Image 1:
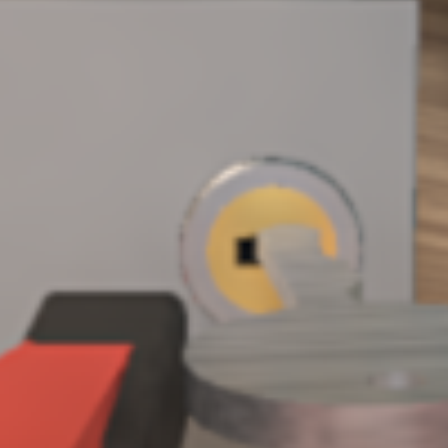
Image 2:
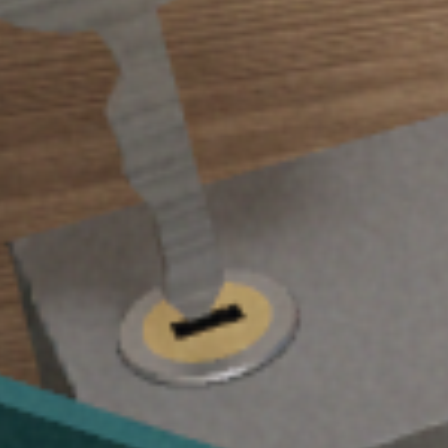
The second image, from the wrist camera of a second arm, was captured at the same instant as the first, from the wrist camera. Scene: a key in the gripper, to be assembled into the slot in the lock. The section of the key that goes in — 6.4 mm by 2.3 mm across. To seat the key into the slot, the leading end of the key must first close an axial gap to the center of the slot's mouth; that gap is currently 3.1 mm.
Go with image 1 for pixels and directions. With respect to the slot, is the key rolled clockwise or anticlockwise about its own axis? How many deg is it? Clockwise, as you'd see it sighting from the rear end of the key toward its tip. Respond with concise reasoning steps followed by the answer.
Across its tip, its midline runs from (277, 237) to (298, 236)
Matched to the slot, that would run from (277, 236) to (298, 236)
So it's rolled about 1° anticlockwise
So: anticlockwise, 1 degree
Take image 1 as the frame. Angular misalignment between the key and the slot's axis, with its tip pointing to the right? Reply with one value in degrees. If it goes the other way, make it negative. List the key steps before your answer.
Tip at (287, 236)
50 mm back along its center line: (384, 385)
If it were straight, that would be at (345, 383)
The difference has a component of 39.1 px to the right
At about 14.7 px/mm, that's 39.1 / 14.7 = 2.7 mm
Its rear end leans asin(2.7 / 50) = 3° that way, so its tip points to the left
So: -3
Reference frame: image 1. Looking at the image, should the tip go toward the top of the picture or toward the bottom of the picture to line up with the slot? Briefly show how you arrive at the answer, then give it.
Tip at (287, 236), slot at (272, 250)
Gap along the axis ≈ 3.1 mm
Pushed straight in, it lands at (285, 230)
Its miss has a component of 20.4 px toward the top of the picture
Scale that way ≈ 10.38 px/mm
Offset = 20.4 / 10.38 = 2.0 mm
So: down
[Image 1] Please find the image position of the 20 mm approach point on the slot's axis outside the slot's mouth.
(288, 299)
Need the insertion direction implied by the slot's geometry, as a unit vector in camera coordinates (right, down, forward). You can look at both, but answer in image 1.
[-0.12, -0.12, 0.98]
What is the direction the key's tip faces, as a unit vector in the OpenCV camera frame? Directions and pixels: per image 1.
[-0.18, -0.13, 0.98]
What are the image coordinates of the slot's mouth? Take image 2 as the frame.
(207, 321)
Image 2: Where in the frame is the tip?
(195, 311)
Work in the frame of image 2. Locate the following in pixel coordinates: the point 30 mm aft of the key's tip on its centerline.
(125, 47)
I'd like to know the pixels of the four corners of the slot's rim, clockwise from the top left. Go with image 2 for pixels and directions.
(168, 324), (237, 303), (246, 318), (176, 340)
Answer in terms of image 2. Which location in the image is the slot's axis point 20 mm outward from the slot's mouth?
(174, 150)
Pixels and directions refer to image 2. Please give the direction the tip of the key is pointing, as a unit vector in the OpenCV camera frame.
[0.07, 0.83, 0.55]
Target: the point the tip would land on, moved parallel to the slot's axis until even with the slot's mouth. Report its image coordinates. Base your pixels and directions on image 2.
(200, 336)
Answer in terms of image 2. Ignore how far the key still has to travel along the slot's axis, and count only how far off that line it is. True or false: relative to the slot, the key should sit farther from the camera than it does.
True
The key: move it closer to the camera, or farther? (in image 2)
Farther
